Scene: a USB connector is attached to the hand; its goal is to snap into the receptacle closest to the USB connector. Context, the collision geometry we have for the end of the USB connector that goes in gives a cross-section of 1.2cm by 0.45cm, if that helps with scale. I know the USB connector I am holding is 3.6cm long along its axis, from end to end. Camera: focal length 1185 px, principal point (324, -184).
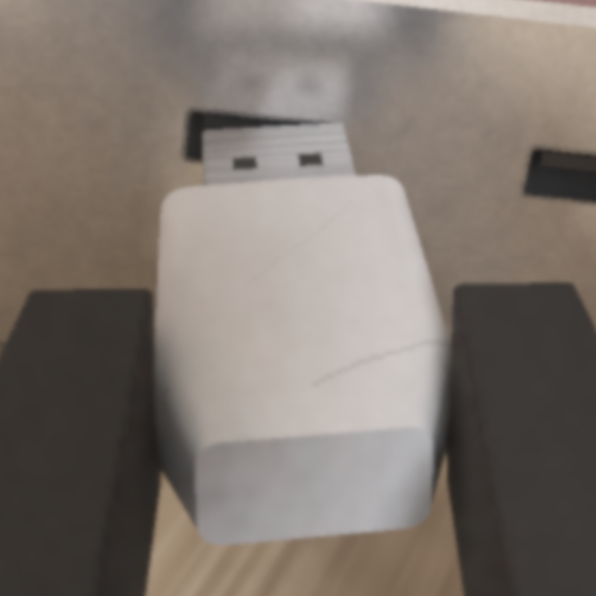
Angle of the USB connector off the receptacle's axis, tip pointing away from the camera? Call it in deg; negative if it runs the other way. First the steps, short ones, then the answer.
Tip at (273, 149)
30 mm back along its center line: (305, 408)
If it were straight, that would be at (263, 418)
The difference has a component of 9.7 px closer to the camera
At about 13.42 px/mm, that's 9.7 / 13.42 = 0.7 mm
Its back end leans asin(0.7 / 30) = 1° that way, so its tip points farther from the camera
Answer: 1
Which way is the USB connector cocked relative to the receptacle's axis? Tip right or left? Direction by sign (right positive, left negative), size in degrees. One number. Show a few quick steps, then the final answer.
Tip at (273, 149)
30 mm back along its center line: (305, 408)
If it were straight, that would be at (263, 418)
The difference has a component of 41.1 px right
At about 16.35 px/mm, that's 41.1 / 16.35 = 2.5 mm
Its back end leans asin(2.5 / 30) = 5° that way, so its tip points left
Answer: -5
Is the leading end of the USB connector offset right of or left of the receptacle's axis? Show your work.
Tip at (273, 149), receptacle at (257, 142)
Gap along the axis ≈ 0.7 mm
Pushed straight in, it lands at (273, 144)
Its miss has a component of 16.3 px right
Scale that way ≈ 11.64 px/mm
Offset = 16.3 / 11.64 = 1.4 mm
Answer: right
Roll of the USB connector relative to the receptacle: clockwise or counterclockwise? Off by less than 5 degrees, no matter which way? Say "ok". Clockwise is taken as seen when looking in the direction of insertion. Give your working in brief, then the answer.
Across its tip, its midline runs from (202, 153) to (343, 145)
Matched to the receptacle, that would run from (203, 144) to (342, 153)
So it's rolled about 8° counterclockwise
Answer: counterclockwise
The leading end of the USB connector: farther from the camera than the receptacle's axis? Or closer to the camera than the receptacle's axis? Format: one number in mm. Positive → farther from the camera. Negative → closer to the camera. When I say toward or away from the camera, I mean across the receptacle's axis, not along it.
0.2
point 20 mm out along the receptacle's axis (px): (248, 297)
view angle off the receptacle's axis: 32 degrees
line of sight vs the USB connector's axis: 31 degrees
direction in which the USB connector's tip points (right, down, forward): [-0.11, -0.26, 0.96]
